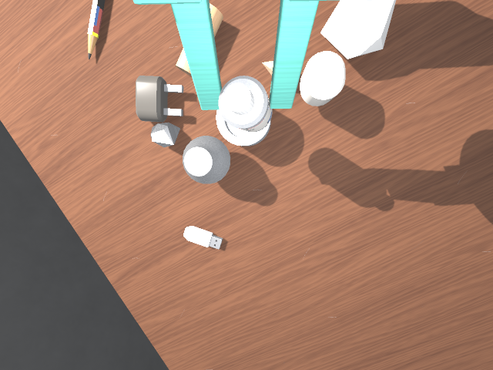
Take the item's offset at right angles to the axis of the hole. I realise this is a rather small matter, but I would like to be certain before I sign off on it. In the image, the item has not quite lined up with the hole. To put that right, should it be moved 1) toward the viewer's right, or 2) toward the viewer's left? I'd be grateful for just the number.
2

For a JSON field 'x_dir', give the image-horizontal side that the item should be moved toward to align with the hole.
left

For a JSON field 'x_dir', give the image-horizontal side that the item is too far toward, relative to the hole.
right

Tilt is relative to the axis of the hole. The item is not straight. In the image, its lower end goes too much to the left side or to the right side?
right

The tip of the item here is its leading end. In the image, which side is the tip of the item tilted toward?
Right

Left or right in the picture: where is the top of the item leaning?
Left
